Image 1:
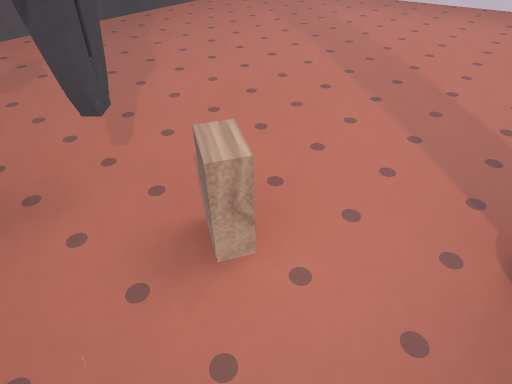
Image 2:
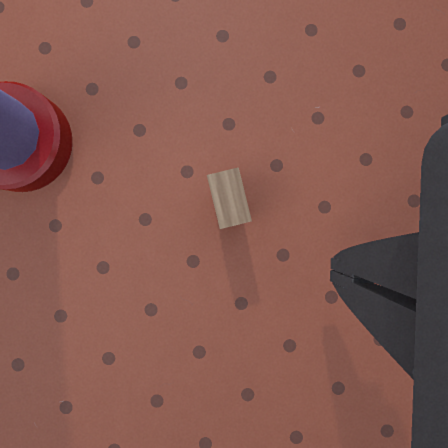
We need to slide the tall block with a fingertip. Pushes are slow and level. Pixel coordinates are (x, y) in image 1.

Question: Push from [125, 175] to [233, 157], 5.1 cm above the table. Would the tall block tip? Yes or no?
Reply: Yes
